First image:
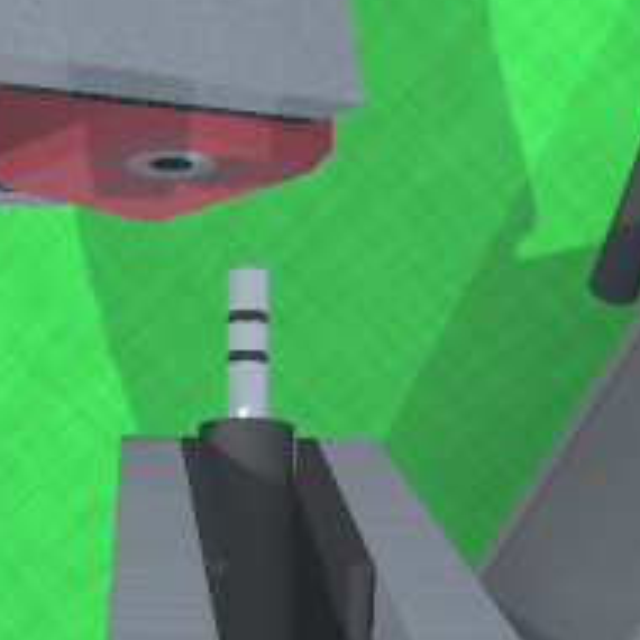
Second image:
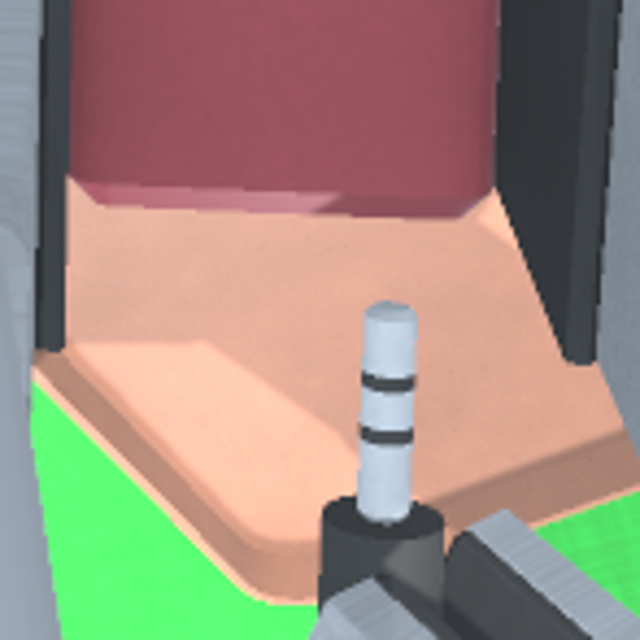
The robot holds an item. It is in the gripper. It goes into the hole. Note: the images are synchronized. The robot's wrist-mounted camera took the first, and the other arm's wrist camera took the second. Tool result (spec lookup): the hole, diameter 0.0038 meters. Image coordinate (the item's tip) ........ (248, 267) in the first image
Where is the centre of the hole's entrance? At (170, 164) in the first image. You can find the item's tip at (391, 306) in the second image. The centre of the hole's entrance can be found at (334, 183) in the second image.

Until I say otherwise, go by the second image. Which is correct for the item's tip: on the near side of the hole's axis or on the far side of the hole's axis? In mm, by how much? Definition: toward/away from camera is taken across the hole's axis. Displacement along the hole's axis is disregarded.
5.4 mm to the far side

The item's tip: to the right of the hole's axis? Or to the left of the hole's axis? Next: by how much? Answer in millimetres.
3.9 mm right

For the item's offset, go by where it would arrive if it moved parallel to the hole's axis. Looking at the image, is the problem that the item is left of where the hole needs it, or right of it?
It's right of it.

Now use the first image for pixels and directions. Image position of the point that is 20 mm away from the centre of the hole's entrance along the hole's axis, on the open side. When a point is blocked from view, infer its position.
(170, 388)

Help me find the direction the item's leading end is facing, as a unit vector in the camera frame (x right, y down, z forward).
[0.03, -0.98, 0.22]

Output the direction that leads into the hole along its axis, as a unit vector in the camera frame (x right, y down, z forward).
[0.01, -0.98, 0.21]

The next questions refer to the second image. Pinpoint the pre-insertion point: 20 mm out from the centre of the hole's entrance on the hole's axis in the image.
(322, 491)

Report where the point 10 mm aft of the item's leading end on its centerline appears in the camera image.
(385, 456)

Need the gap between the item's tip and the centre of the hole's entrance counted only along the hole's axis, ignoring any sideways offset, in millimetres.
9.3

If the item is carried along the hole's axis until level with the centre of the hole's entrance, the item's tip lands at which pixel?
(396, 166)

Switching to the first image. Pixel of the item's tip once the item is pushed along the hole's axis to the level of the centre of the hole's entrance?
(247, 164)
